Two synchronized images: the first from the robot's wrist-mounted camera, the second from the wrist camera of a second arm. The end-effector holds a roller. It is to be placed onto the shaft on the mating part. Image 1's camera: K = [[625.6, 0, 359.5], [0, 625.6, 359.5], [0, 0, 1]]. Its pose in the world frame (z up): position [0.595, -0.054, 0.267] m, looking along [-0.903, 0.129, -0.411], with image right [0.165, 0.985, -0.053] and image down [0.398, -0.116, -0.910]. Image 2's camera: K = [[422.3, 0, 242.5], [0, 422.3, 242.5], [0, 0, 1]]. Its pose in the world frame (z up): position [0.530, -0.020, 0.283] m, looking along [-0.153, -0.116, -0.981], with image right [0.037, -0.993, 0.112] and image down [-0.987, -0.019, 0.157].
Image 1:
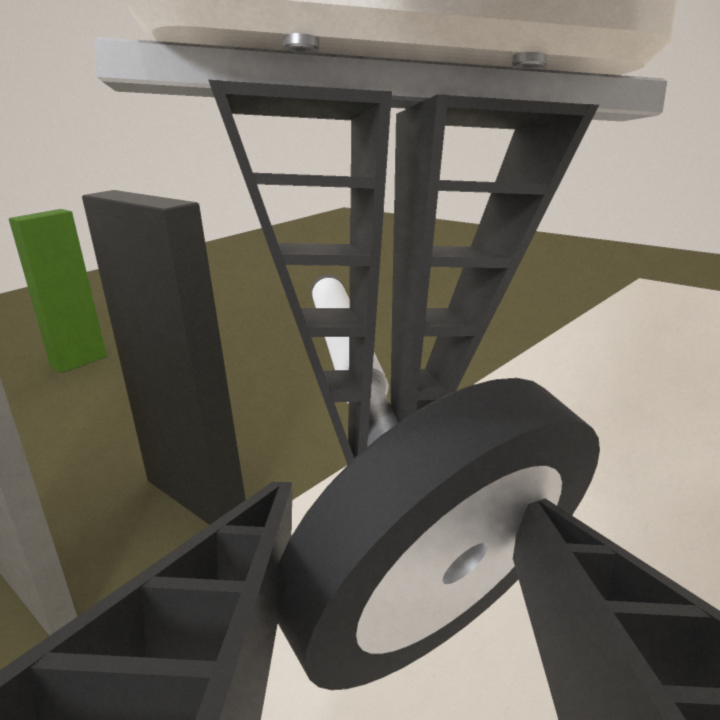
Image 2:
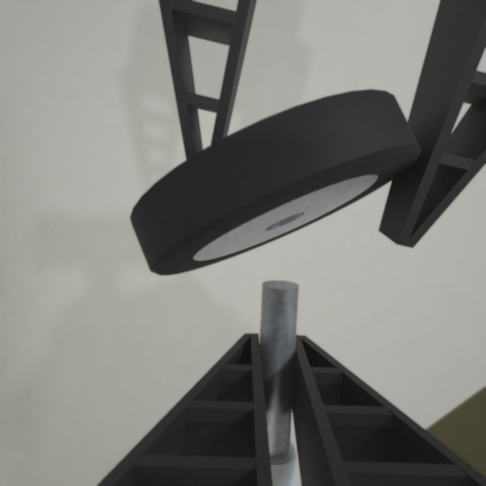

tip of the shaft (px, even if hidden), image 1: (401, 481)
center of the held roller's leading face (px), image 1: (422, 512)
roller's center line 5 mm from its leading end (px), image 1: (444, 538)
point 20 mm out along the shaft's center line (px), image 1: (433, 565)
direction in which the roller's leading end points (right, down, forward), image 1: [-0.55, -0.58, 0.61]
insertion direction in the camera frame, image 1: [-0.17, -0.41, 0.90]
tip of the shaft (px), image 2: (280, 284)
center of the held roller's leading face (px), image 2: (284, 221)
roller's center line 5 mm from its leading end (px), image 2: (273, 197)
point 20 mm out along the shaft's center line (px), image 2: (285, 179)
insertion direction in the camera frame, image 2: [-0.04, 0.99, 0.14]
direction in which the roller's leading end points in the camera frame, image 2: [0.39, 0.91, -0.12]
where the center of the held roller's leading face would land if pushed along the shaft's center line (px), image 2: (281, 288)
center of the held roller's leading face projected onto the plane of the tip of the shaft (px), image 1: (403, 465)

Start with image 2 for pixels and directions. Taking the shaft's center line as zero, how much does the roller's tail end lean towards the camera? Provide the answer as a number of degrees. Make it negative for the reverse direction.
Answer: -13.3

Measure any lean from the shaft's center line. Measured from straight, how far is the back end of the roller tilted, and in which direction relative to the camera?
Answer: 13.3°, away from the camera

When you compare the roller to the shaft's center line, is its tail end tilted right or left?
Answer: left

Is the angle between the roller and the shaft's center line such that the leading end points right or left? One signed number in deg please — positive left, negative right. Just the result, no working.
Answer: -26.6

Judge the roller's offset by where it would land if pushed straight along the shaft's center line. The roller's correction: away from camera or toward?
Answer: Away from the camera.

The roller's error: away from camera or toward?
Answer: Toward the camera.

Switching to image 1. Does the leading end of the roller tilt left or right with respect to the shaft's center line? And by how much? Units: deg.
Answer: left, 17.1°

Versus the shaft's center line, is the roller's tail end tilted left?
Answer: no

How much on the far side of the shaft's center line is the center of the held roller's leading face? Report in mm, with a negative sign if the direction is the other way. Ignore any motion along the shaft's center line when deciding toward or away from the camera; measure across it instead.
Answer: -2.8

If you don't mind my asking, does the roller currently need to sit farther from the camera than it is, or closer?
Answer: farther
